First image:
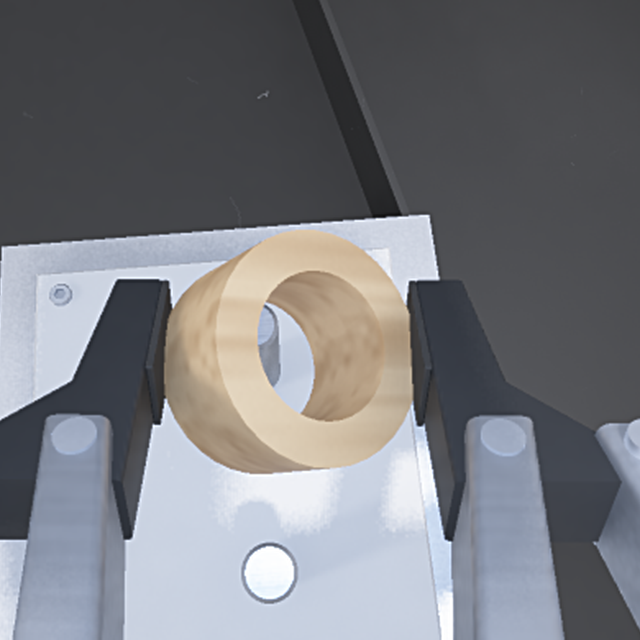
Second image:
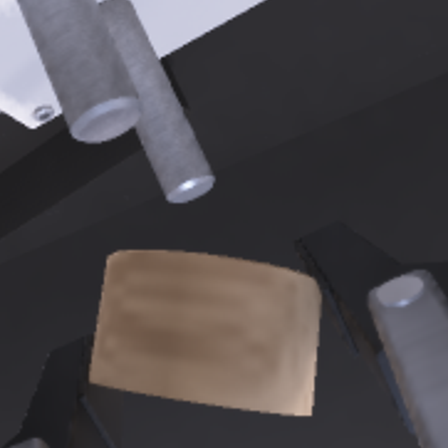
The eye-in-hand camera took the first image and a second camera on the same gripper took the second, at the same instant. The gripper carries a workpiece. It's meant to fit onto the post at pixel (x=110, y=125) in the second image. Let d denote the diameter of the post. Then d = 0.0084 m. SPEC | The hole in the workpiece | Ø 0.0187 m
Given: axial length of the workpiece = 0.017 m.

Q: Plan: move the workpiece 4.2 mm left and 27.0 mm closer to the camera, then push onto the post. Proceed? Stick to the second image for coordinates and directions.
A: No. Tilt the workpiece's tail end 31 degrees right, pivoting on its leading end. Then make that move, and push it straight on.
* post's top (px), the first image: (269, 572)
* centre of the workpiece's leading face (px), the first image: (257, 365)
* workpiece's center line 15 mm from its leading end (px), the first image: (315, 346)
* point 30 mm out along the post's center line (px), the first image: (263, 579)
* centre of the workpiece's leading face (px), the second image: (213, 271)
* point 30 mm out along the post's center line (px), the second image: (226, 394)
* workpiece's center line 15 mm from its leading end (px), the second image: (199, 382)
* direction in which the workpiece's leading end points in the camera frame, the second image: [0.14, -0.96, 0.22]
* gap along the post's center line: 14.4 mm
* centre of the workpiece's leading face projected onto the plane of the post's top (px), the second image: (172, 181)
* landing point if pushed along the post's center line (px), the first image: (261, 385)
